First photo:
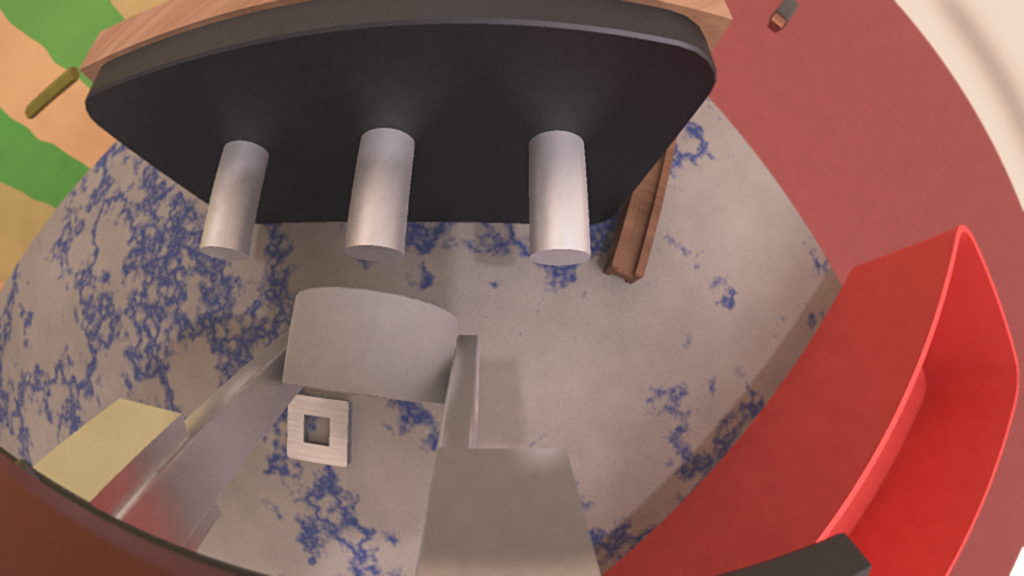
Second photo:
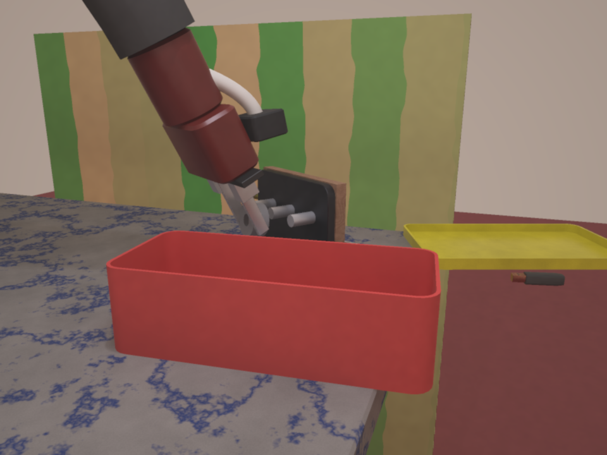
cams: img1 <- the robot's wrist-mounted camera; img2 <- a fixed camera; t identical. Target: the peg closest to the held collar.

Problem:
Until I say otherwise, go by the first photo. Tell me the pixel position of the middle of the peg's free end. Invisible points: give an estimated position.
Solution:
(374, 253)
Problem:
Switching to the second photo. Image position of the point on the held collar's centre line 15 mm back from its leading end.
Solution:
(248, 219)
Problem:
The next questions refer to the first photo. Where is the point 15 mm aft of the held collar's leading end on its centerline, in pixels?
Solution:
(367, 381)
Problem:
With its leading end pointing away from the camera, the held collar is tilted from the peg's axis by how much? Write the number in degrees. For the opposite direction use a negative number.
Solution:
+5
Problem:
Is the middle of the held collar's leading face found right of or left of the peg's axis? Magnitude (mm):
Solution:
right, 2 mm
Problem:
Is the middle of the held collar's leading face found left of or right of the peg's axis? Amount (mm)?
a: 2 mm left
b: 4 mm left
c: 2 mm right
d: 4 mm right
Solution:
c
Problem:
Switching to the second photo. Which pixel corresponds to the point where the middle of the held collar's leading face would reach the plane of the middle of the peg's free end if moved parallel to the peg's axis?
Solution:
(270, 218)
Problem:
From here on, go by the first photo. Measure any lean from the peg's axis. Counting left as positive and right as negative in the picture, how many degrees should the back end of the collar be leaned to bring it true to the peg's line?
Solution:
-5°
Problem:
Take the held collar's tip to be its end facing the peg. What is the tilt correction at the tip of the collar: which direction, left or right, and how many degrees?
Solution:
Left, 5°
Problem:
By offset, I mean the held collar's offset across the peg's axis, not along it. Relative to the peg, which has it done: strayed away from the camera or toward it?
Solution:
away
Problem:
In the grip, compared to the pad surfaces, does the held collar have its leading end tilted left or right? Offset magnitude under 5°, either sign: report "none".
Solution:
none
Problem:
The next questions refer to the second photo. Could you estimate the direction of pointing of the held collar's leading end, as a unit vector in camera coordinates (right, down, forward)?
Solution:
[0.85, -0.03, 0.53]
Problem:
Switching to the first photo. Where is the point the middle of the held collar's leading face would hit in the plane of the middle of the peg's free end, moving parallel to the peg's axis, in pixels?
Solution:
(380, 260)
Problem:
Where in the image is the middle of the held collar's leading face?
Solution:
(376, 312)
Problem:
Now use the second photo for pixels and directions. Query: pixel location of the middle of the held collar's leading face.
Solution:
(261, 219)
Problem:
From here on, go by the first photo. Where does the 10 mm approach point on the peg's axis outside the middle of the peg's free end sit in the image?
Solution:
(370, 301)
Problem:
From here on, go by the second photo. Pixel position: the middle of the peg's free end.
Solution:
(270, 213)
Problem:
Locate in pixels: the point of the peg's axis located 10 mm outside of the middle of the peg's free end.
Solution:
(262, 214)
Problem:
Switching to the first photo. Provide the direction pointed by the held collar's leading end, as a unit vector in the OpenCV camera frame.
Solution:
[0.06, -0.95, 0.31]
